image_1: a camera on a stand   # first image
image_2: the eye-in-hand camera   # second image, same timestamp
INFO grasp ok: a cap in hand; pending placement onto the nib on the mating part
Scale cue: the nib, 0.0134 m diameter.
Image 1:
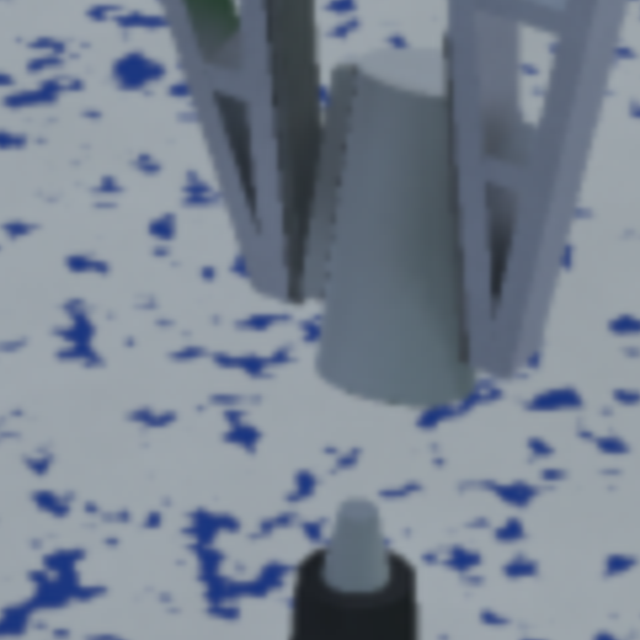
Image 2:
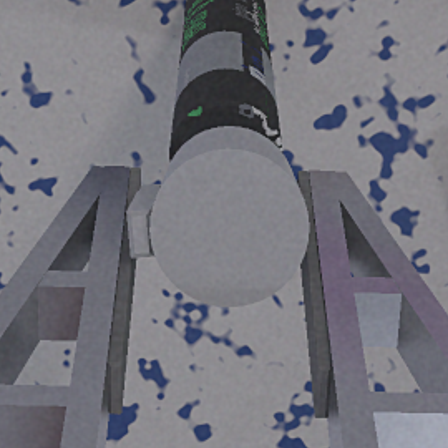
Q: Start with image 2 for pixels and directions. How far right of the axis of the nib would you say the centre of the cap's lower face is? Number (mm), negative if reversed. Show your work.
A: Leading end at [229, 191], nib at [226, 201]
Gap along the axis ≈ 12.2 mm
Pushed straight on, it lands at [229, 160]
Its miss has a component of 3.1 px right
Scale that way ≈ 7.65 px/mm
Offset = 3.1 / 7.65 = 0.4 mm
Final answer: 0.4

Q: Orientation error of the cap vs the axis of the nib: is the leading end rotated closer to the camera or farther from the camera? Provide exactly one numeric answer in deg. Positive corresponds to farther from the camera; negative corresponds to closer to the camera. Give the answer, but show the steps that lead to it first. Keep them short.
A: Leading end at [229, 191]
30 mm back along its center line: [229, 225]
If it were straight, that would be at [230, 287]
The difference has a component of 59.6 px closer to the camera
At about 9.08 px/mm, that's 59.6 / 9.08 = 6.6 mm
Its back end leans asin(6.6 / 30) = 13° that way, so its leading end points farther from the camera
Final answer: 13

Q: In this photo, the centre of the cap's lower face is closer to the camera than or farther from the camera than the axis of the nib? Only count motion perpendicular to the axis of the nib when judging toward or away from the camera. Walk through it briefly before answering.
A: Image 2: leading end at [229, 191], nib at [226, 201]
Image 1: leading end at [394, 378], nib at [358, 508]
Let g be the gap along the axis, d the offset away from image 2's camera, and s the offset to the right in image 2
s ≈ 0.4 mm
In image 2 it looks -1.2 mm out along the axis: 0.34 g + 0.94 d = -1.2
In image 1 it looks 12.9 mm out along the axis: 0.85 g - 0.46 d - 0.26 s = 12.9
Solving: g = 12.2 mm, d = -5.7 mm
Final answer: closer
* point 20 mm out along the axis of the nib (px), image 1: [364, 334]
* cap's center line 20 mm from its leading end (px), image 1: [422, 188]
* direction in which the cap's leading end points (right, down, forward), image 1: [-0.13, 0.96, 0.27]
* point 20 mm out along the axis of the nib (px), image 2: [226, 258]
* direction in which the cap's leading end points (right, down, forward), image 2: [0.01, -0.09, 1.00]
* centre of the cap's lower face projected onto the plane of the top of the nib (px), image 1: [390, 485]
